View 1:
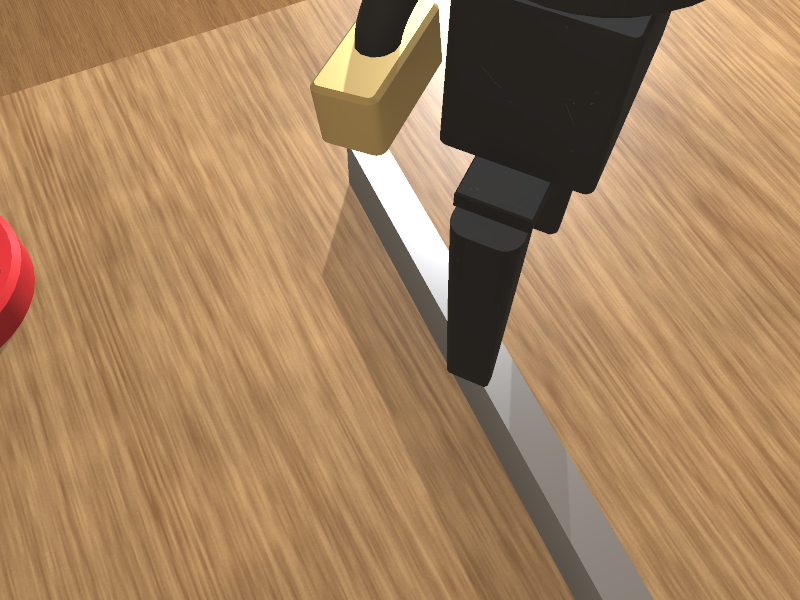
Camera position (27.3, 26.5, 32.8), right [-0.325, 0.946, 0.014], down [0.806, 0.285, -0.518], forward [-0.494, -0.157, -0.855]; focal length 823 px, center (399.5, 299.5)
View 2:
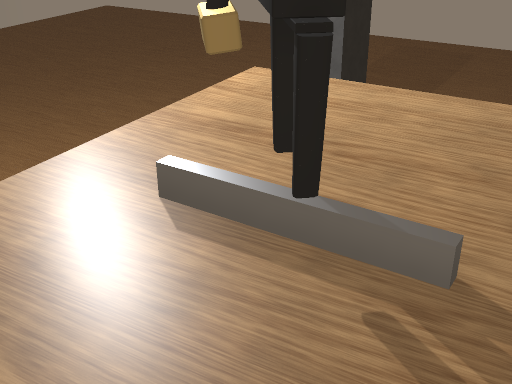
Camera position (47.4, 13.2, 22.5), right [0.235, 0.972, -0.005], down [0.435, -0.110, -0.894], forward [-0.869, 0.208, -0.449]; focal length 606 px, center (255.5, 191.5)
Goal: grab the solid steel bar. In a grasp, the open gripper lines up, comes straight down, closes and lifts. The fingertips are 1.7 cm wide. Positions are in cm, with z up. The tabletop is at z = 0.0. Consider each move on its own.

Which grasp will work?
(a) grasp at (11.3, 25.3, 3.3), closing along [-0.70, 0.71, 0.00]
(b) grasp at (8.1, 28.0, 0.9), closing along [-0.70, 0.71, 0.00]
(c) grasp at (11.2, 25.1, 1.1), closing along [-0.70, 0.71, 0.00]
(c)

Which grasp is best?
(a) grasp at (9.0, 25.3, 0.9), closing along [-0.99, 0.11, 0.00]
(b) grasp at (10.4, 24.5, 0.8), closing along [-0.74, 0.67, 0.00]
(b)

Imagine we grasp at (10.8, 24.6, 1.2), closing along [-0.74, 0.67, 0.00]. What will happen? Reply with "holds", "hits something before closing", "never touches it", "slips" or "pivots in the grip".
holds

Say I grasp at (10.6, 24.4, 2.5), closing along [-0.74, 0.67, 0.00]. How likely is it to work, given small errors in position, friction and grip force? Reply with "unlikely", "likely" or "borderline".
likely

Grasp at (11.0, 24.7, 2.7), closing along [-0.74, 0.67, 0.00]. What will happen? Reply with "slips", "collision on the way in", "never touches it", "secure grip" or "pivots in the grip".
secure grip

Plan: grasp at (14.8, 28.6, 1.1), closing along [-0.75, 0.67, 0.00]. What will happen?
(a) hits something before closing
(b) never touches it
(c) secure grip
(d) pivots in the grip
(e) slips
d

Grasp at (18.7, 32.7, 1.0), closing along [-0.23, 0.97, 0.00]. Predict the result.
It swings in the fingers, since they grip too far from its center of mass.

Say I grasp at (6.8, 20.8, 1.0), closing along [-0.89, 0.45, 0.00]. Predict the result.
It swings in the fingers, since they grip too far from its center of mass.
